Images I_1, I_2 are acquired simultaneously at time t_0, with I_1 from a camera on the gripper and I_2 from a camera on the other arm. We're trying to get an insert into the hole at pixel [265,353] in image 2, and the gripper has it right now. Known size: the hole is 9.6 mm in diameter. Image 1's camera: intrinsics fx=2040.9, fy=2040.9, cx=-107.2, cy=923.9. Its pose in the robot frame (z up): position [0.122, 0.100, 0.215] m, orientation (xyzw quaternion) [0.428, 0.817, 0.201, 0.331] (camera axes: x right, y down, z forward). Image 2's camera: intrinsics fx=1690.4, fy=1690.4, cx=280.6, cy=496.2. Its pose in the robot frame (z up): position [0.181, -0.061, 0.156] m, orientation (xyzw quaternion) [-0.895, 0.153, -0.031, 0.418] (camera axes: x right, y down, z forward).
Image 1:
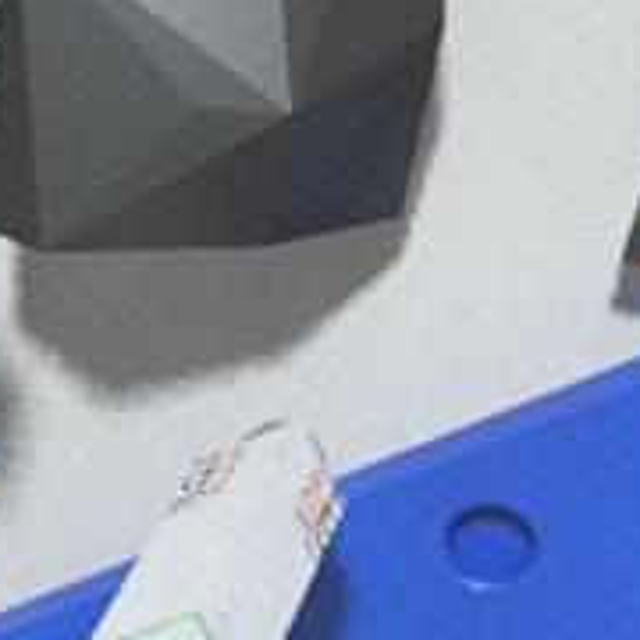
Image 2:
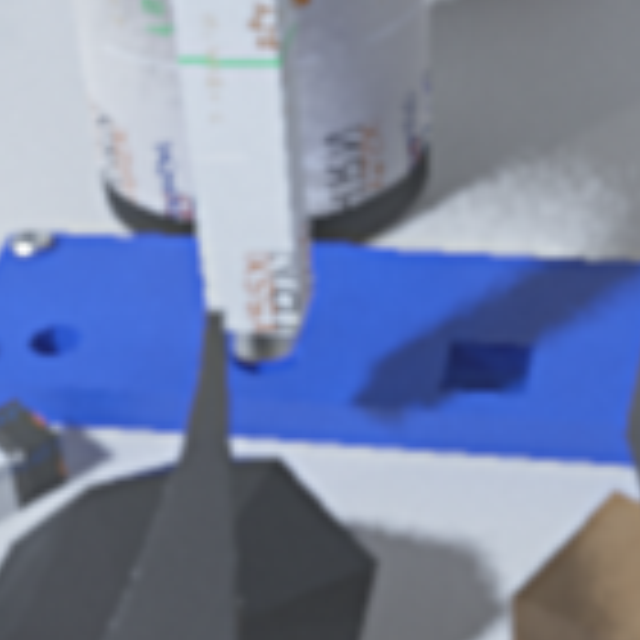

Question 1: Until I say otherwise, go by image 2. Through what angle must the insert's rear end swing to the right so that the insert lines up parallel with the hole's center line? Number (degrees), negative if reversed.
0
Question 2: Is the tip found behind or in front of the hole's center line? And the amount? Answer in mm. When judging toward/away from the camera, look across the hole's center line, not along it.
in front, 26.5 mm
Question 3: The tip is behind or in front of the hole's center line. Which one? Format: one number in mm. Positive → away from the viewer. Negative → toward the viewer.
-26.5
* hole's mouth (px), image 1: [488, 547]
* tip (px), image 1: [282, 459]
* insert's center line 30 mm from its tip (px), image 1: [203, 609]
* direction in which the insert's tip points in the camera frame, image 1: [0.37, -0.61, 0.70]
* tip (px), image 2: [265, 342]
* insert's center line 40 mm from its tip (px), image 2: [239, 59]
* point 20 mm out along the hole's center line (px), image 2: [254, 239]
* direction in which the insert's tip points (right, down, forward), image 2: [0.07, 0.76, 0.65]
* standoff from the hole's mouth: 20.7 mm
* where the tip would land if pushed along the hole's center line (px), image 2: [277, 464]
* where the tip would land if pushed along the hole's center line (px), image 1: [328, 372]
